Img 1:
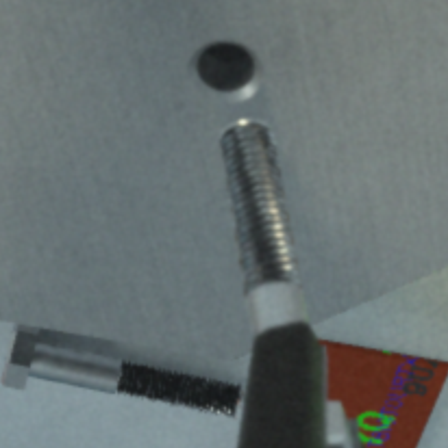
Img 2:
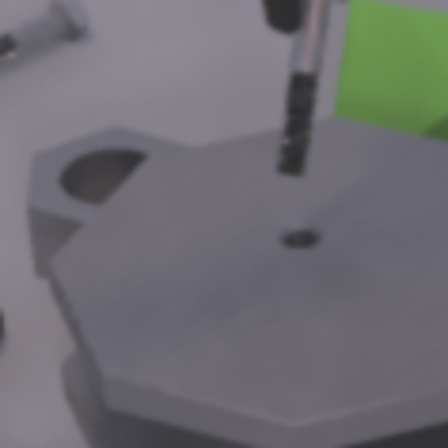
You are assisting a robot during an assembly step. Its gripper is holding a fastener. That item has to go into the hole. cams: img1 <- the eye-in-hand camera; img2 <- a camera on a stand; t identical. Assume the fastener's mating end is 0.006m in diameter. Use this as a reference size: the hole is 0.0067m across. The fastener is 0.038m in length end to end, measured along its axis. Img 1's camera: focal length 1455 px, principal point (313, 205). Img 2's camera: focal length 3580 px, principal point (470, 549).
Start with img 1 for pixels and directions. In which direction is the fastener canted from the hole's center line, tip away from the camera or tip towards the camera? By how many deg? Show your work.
Tip at (245, 133)
20 mm back along its center line: (274, 295)
If it were straight, that would be at (237, 254)
The difference has a component of 48.4 px away from the camera
At about 7.57 px/mm, that's 48.4 / 7.57 = 6.4 mm
Its rear end leans asin(6.4 / 20) = 19° that way, so its tip points towards the camera
Final answer: towards, 19°

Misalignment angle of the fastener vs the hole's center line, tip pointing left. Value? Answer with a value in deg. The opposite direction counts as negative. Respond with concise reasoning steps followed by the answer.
Tip at (245, 133)
20 mm back along its center line: (274, 295)
If it were straight, that would be at (237, 254)
The difference has a component of 41.2 px right
At about 10.13 px/mm, that's 41.2 / 10.13 = 4.1 mm
Its rear end leans asin(4.1 / 20) = 12° that way, so its tip points left
Final answer: 12

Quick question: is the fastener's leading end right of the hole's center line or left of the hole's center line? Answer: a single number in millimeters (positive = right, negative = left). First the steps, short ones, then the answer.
Tip at (245, 133), hole at (225, 72)
Gap along the axis ≈ 11.9 mm
Pushed straight in, it lands at (249, 73)
Its miss has a component of 24.0 px right
Scale that way ≈ 8.79 px/mm
Offset = 24.0 / 8.79 = 2.7 mm
Final answer: 2.7
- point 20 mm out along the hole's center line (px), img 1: (215, 179)
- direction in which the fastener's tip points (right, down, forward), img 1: [-0.17, -0.84, 0.51]
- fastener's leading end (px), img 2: (289, 175)
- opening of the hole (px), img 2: (300, 235)
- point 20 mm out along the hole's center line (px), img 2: (294, 144)
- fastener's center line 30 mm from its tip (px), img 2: (313, 15)
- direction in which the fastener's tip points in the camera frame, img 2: [-0.16, 0.93, 0.34]
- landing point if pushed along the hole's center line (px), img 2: (293, 228)

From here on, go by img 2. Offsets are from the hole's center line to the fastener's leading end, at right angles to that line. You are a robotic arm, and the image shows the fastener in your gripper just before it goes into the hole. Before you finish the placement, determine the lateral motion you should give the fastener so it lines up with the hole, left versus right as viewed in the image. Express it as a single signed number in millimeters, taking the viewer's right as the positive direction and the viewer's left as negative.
+1.3 mm
